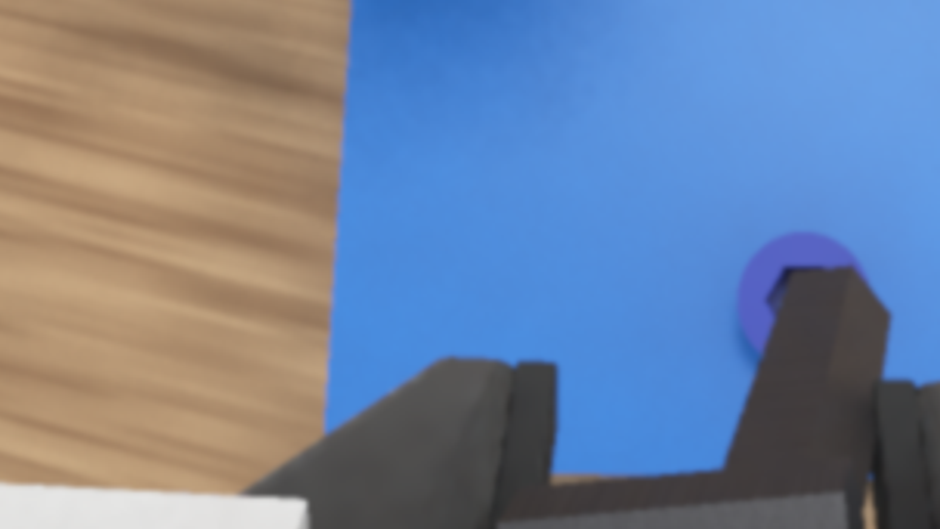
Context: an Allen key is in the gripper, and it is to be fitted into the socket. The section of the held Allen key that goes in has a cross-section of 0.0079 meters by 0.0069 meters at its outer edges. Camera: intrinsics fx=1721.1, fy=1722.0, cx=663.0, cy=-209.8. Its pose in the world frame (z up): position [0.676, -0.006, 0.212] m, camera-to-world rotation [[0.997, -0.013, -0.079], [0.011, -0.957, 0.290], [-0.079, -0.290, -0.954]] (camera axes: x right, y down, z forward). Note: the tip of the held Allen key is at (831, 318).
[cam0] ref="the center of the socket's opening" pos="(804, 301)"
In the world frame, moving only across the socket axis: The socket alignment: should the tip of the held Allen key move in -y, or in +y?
+y

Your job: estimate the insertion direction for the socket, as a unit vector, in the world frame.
[0.00, 0.00, -1.00]

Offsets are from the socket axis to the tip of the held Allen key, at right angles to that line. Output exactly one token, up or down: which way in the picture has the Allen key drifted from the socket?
down

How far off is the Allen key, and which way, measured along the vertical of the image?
1.6 mm toward the bottom

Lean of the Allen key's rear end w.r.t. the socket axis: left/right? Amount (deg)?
left, 6°

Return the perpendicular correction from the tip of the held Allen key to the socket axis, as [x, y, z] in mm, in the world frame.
[-1.8, 1.5, 0.0]

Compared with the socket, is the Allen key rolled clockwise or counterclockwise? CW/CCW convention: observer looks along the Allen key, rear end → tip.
counterclockwise

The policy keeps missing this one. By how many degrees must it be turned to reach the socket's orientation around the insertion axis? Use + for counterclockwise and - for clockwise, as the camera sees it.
-8°

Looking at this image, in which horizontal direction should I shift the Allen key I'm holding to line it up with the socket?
To the left.

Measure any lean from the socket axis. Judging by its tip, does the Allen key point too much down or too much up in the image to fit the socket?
up

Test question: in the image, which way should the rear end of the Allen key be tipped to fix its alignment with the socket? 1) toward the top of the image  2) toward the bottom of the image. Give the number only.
1
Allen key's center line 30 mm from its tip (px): (782, 518)
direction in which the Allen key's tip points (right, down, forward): [0.17, -0.02, 0.98]

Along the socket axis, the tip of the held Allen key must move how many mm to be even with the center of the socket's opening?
Unclear when looking along the axis: probably 65 to 85 mm. A side view would help.
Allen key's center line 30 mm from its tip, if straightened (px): (840, 320)
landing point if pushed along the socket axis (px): (822, 317)
